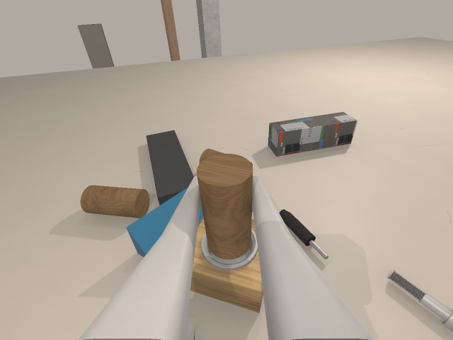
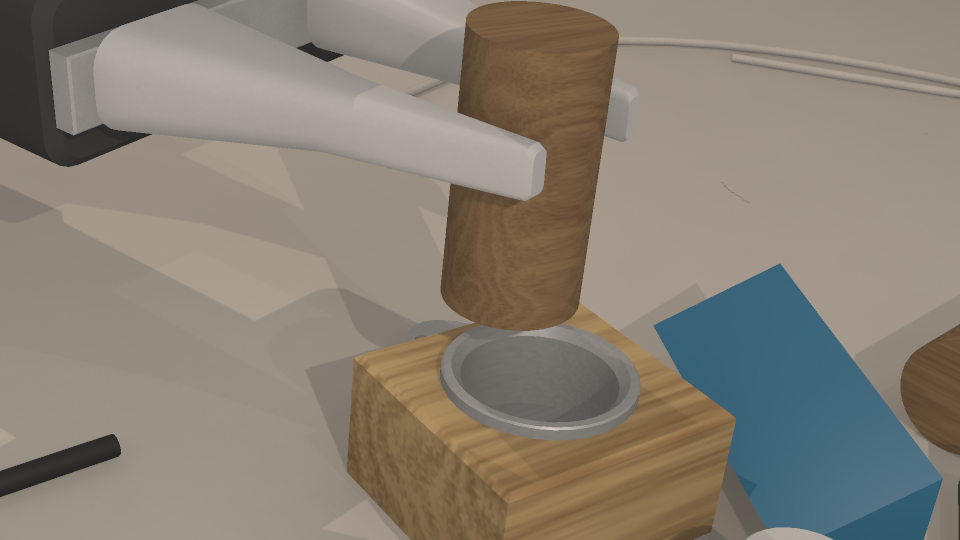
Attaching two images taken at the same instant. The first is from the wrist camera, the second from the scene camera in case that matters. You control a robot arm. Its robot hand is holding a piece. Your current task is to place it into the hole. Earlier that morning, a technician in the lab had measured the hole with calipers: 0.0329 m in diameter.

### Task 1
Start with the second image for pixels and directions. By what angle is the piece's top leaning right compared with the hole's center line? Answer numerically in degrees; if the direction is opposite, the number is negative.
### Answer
0
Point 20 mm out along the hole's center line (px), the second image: (552, 285)
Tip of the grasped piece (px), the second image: (509, 294)
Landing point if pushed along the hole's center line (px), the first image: (230, 252)
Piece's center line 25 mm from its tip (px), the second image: (523, 183)
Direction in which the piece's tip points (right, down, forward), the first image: [0.05, 0.81, 0.59]
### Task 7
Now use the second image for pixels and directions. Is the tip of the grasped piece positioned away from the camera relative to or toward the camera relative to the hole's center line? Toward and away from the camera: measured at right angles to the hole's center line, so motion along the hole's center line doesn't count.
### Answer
Away
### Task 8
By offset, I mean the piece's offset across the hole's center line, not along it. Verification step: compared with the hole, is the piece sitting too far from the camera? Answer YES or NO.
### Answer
YES
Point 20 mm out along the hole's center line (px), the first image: (228, 222)
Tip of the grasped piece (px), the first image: (229, 239)
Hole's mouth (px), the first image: (229, 241)
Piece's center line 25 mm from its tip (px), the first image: (227, 212)
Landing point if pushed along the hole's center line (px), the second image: (502, 352)
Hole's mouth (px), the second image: (541, 370)
